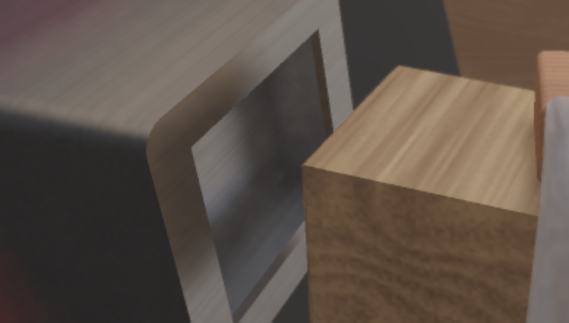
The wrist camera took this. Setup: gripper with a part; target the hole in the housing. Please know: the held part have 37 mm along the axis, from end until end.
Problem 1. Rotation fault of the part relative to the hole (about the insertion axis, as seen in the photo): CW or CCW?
CW
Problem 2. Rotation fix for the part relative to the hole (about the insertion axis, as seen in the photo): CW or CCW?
CCW
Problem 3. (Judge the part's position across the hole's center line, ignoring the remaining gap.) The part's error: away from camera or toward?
Away from the camera.
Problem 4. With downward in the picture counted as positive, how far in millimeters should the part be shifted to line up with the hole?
-1.1 mm
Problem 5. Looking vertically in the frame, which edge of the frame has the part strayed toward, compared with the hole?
The bottom edge
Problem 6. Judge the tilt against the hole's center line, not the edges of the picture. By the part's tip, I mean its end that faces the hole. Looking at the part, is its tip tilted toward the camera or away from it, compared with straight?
toward
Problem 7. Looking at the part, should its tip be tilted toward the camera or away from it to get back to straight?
away
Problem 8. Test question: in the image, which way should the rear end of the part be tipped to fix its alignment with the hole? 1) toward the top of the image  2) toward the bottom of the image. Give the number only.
1
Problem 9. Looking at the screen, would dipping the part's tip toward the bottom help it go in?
Yes
